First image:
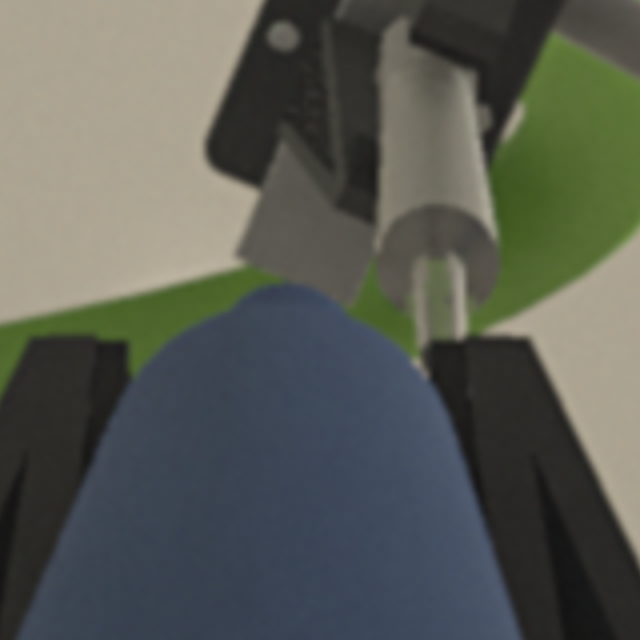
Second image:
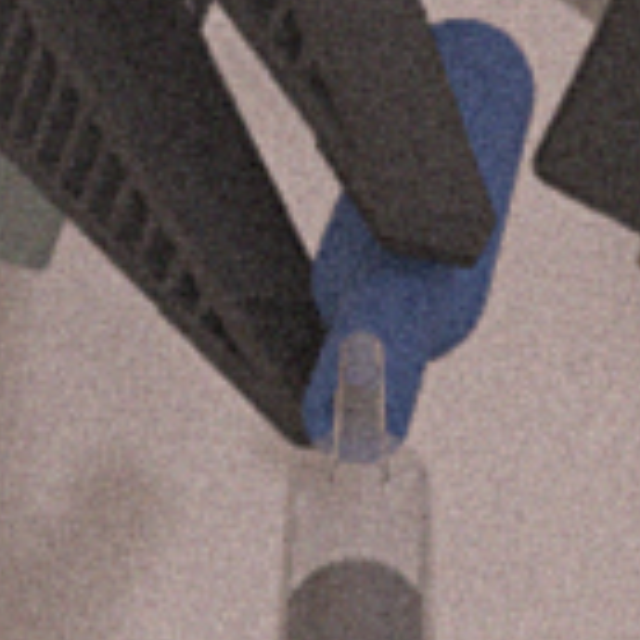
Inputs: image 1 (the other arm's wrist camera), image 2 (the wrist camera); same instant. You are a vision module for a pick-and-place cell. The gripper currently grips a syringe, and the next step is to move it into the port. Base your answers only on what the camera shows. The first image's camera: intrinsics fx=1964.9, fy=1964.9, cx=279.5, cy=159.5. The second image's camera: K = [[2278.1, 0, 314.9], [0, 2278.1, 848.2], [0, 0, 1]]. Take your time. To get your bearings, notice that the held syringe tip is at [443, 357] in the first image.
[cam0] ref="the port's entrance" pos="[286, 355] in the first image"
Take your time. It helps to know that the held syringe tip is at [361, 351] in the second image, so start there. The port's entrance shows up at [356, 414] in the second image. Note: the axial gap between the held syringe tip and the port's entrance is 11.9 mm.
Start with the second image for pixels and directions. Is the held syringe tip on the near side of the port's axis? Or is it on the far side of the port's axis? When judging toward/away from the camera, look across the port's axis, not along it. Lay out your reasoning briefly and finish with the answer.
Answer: Leading end at [361, 351], port at [356, 414]
Gap along the axis ≈ 11.9 mm
Pushed straight in, it lands at [381, 293]
Its miss has a component of 121.8 px to the near side
Scale that way ≈ 11.0 px/mm
Offset = 121.8 / 11.0 = 11.1 mm
So: near side
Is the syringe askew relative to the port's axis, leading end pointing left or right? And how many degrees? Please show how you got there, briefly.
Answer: Leading end at [361, 351]
30 mm back along its center line: [358, 529]
If it were straight, that would be at [301, 527]
The difference has a component of 54.3 px right
At about 14.66 px/mm, that's 54.3 / 14.66 = 3.7 mm
Its rear end leans asin(3.7 / 30) = 7° that way, so its leading end points left
So: 7° left
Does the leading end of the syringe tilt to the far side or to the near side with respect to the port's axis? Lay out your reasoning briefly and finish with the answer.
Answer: If it were straight, the syringe would be seen about 24° from end-on
It's seen about 23° from end-on
Its rear end leans 24 - 23 = 1° to the near side, so its leading end points to the far side
So: far side
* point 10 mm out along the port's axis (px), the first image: [287, 327]
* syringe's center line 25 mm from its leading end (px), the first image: [437, 263]
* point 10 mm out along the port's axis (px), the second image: [339, 465]
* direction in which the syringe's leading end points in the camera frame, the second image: [0.02, -0.58, 0.81]
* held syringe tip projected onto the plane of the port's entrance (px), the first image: [456, 394]
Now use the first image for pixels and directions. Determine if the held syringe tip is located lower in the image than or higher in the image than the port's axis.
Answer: lower
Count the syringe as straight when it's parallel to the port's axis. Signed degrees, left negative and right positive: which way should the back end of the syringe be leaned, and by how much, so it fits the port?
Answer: -3°
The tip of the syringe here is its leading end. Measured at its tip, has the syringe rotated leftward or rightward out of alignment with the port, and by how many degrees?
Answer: Leftward, 3°
